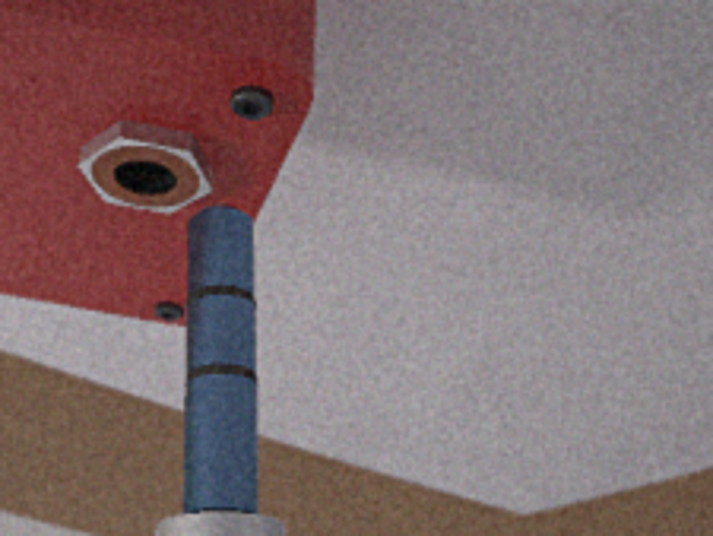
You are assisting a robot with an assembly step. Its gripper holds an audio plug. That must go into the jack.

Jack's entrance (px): (145, 177)
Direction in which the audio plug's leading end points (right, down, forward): [0.03, -0.87, 0.49]
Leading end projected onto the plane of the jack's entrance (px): (225, 171)
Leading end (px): (220, 216)

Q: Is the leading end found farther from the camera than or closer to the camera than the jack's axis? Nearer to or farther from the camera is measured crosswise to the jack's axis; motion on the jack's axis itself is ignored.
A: Closer

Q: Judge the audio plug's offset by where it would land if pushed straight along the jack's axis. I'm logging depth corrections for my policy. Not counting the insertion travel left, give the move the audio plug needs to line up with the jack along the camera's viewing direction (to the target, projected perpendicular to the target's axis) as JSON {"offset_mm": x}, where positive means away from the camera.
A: {"offset_mm": 3.1}
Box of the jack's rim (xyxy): [113, 159, 177, 195]
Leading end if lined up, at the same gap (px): (138, 222)
